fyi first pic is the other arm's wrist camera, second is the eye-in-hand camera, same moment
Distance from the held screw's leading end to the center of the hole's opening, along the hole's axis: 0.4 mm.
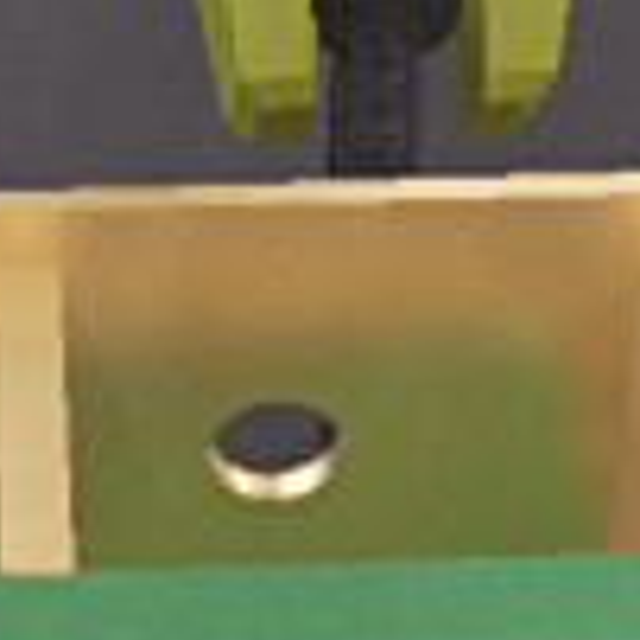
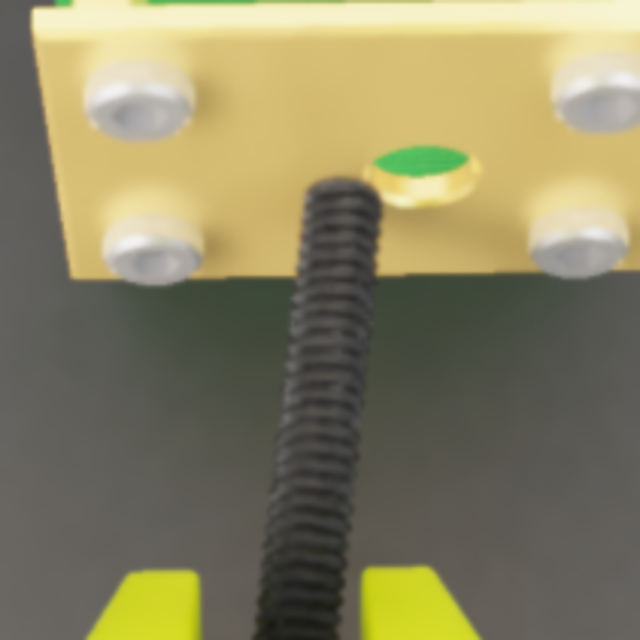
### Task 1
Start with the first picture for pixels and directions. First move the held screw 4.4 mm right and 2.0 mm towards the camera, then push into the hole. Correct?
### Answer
No. That move goes the wrong way. Swing the held screw's back end 7° left, pivoting on its tip. Shift the held screw 4.4 mm left and 2.0 mm towards the camera. Then push it straight in.
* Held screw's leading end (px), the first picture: (365, 436)
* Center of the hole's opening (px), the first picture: (273, 424)
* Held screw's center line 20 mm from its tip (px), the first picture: (373, 165)
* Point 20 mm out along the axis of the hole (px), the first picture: (243, 154)
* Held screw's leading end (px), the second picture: (344, 195)
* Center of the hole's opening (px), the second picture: (422, 176)
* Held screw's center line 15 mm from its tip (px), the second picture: (320, 421)
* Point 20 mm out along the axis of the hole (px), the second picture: (433, 484)
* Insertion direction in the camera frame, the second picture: [-0.02, -0.94, 0.34]
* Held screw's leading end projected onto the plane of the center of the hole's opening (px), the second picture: (344, 189)
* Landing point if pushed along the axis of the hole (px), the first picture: (366, 442)
